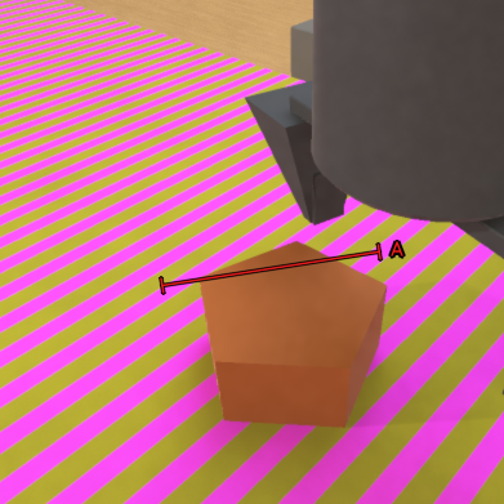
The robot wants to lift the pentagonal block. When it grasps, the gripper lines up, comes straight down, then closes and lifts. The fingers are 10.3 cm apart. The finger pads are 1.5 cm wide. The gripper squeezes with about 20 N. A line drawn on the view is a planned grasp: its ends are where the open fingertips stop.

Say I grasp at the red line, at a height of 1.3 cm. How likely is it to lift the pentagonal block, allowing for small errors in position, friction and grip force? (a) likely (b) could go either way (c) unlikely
c
